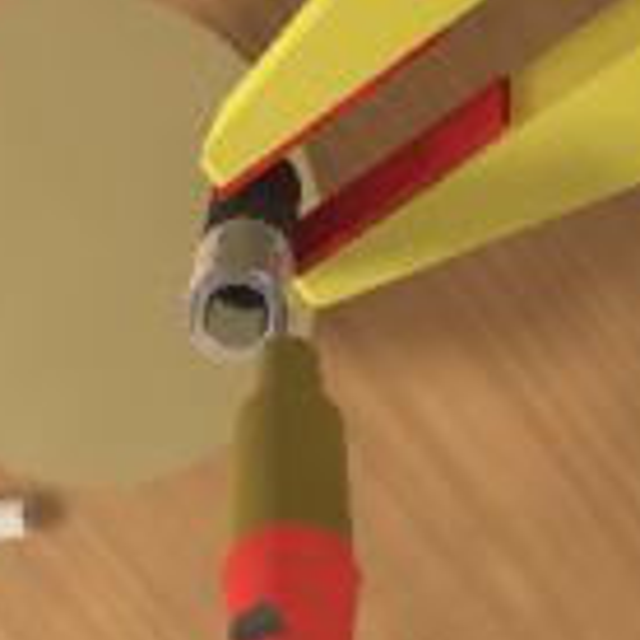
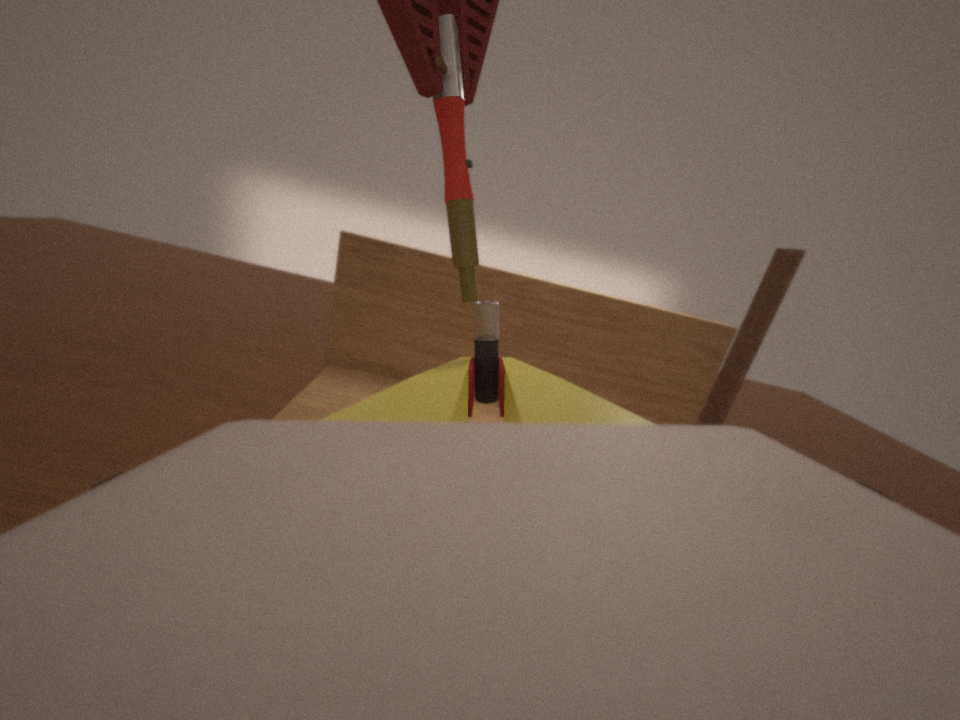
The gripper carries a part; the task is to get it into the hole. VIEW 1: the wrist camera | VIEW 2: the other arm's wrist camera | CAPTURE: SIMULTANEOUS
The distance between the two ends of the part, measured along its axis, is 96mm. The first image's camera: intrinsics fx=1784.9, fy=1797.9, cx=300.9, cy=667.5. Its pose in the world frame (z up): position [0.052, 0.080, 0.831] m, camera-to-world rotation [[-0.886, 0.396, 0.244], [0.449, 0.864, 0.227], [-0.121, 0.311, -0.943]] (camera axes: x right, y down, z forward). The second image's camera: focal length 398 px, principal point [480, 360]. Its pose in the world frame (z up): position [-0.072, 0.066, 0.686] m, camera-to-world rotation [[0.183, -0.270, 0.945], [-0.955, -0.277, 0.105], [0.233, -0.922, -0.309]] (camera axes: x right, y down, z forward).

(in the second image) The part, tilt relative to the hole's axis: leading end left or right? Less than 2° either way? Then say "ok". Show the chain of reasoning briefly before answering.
Leading end at [469, 301]
50 mm back along its center line: [455, 167]
If it were straight, that would be at [468, 166]
The difference has a component of 12.3 px left
At about 2.69 px/mm, that's 12.3 / 2.69 = 4.6 mm
Its tail end leans asin(4.6 / 50) = 5° that way, so its leading end points right
=> right
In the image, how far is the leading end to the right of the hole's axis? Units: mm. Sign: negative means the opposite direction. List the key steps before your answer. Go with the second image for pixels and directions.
Leading end at [469, 301], hole at [486, 302]
Gap along the axis ≈ 0.4 mm
Pushed straight in, it lands at [469, 302]
Its miss has a component of 16.3 px left
Scale that way ≈ 2.48 px/mm
Offset = 16.3 / 2.48 = 6.6 mm
=> -6.6
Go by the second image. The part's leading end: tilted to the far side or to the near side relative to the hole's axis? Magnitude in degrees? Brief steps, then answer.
If it were straight, the part would be seen about 84° from end-on
It's seen about 85° from end-on
Its tail end leans 85 - 84 = 1° to the far side, so its leading end points to the near side
=> 1° to the near side
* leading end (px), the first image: [288, 363]
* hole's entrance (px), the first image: [237, 318]
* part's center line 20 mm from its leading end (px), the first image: [289, 467]
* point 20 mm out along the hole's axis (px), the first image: [223, 401]
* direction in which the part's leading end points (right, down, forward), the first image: [-0.01, -0.60, 0.80]
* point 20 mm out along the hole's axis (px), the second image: [486, 251]
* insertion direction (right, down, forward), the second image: [0.01, 0.97, 0.25]
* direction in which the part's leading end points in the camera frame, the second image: [0.10, 0.97, 0.23]
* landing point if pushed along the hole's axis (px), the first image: [288, 362]
